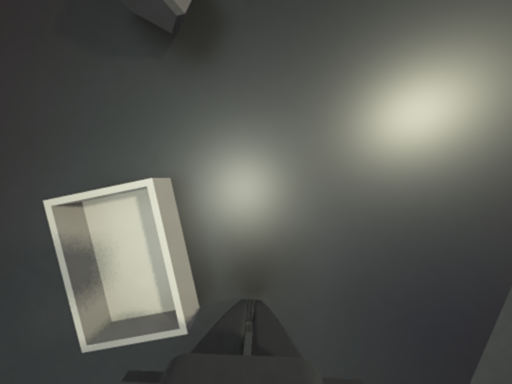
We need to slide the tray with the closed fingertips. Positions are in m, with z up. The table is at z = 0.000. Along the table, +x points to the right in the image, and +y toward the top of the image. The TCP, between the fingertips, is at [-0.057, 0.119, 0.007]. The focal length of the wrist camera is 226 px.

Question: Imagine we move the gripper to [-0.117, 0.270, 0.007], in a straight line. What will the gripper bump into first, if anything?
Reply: Nothing
